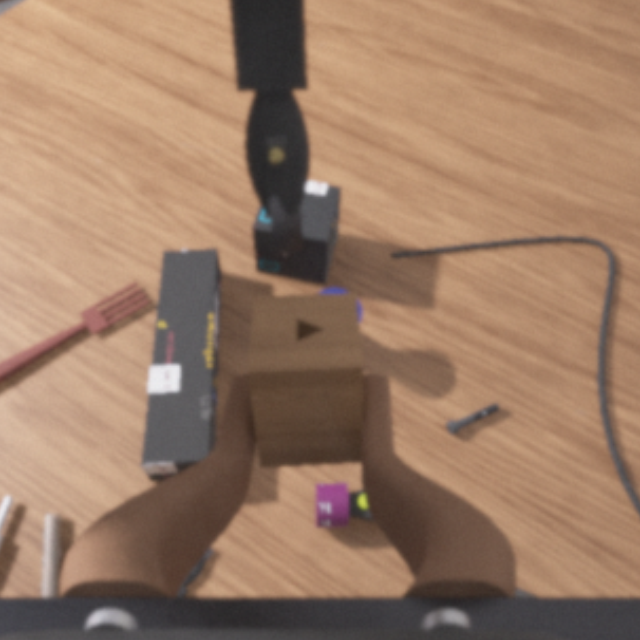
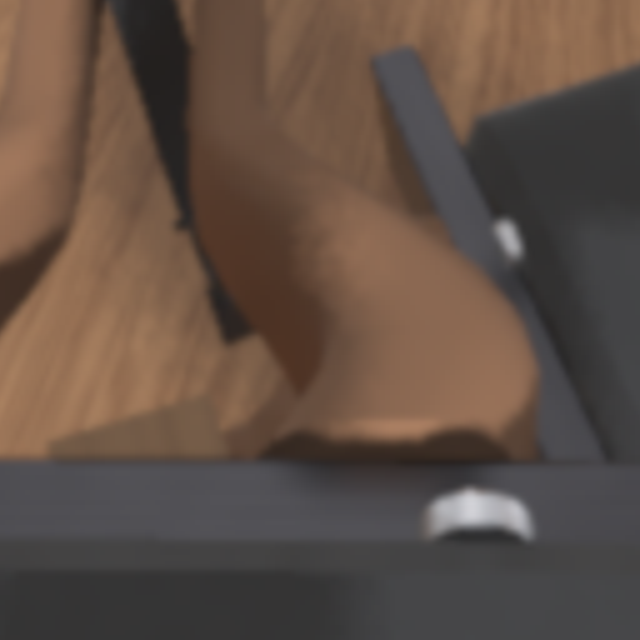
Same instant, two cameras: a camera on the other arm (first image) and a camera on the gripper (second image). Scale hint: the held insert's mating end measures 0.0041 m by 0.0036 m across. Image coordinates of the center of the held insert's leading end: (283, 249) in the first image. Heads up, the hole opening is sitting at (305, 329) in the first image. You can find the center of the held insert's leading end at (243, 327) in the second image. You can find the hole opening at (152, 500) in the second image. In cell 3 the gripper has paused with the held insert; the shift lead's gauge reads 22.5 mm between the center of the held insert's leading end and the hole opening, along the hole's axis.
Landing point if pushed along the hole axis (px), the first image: (292, 371)

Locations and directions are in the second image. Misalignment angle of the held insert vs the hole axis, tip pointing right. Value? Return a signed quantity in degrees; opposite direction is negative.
11

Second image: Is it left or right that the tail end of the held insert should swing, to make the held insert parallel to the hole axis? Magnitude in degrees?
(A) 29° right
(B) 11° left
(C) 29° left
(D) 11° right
D
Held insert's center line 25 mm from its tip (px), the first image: (270, 40)

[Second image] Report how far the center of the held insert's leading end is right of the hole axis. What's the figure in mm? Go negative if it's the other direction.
8.4

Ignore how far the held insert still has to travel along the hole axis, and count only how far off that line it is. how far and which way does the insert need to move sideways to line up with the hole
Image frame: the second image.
8.4 mm left
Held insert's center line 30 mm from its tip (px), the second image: (167, 86)
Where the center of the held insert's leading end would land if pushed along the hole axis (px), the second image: (244, 493)

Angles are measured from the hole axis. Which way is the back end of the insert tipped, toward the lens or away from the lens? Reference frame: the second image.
Toward the lens

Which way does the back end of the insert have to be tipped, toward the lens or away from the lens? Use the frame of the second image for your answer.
Away from the lens
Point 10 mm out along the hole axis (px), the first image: (303, 281)
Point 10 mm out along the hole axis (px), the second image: (148, 430)

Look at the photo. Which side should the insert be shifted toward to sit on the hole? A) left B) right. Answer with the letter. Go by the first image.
B
